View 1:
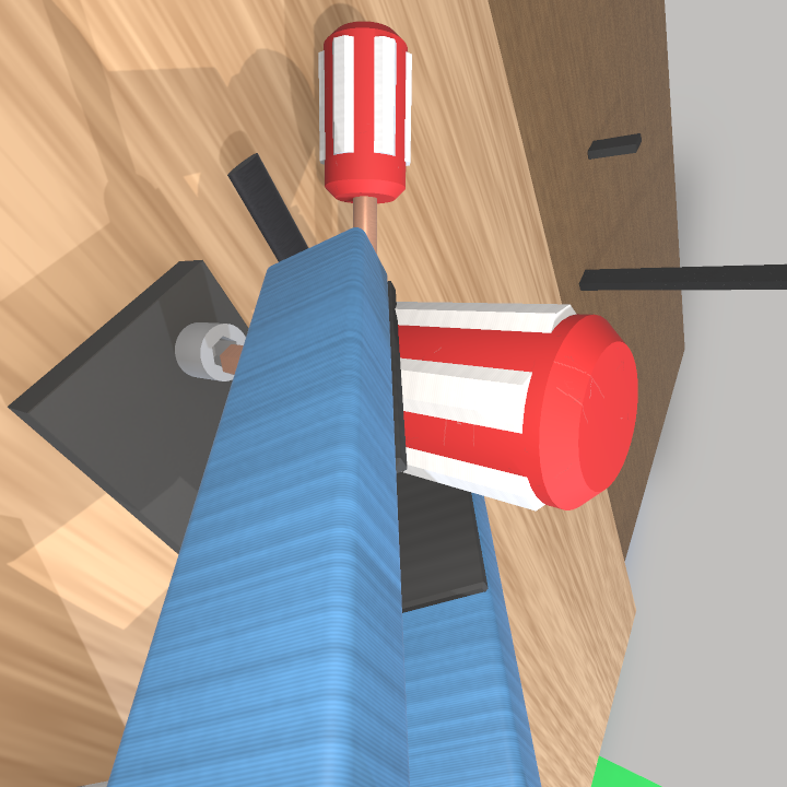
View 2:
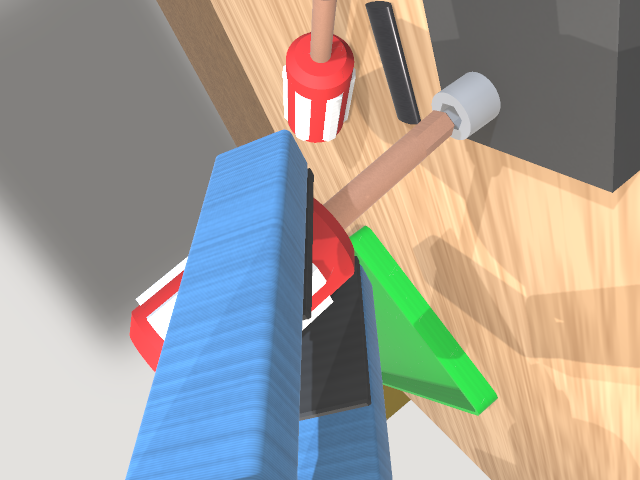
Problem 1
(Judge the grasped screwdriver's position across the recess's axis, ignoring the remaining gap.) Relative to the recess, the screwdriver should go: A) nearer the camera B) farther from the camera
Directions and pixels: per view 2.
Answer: B
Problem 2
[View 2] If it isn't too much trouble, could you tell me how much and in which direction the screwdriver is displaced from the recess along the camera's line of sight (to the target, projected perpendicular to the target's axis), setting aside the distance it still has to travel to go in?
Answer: 1.4 mm toward the camera
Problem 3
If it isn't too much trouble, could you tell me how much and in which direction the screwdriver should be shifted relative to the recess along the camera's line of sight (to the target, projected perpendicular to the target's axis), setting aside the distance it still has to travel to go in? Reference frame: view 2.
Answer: 1.4 mm away from the camera
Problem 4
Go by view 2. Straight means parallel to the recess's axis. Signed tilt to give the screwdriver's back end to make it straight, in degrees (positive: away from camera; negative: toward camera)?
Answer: +2°
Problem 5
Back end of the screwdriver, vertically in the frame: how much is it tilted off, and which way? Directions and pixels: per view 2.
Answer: 5°, down
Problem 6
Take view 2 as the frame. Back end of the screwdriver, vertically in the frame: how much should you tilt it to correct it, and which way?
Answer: 5°, up
